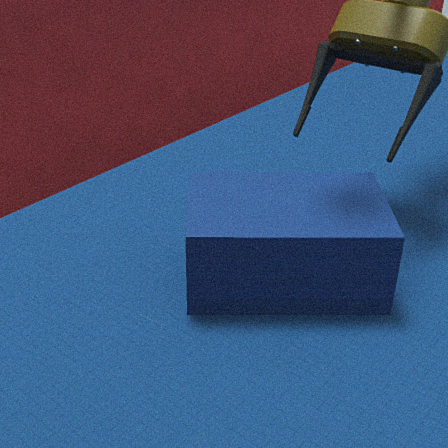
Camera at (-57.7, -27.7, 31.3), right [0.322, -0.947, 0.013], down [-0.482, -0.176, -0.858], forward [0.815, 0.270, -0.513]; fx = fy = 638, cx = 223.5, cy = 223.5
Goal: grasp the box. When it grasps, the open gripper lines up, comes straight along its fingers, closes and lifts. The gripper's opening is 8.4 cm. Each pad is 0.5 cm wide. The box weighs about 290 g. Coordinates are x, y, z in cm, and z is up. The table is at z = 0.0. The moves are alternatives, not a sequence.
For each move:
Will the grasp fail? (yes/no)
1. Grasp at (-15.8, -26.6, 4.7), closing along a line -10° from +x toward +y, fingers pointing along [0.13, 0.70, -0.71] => yes
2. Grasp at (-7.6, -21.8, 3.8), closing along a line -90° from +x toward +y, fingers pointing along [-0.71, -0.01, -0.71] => yes
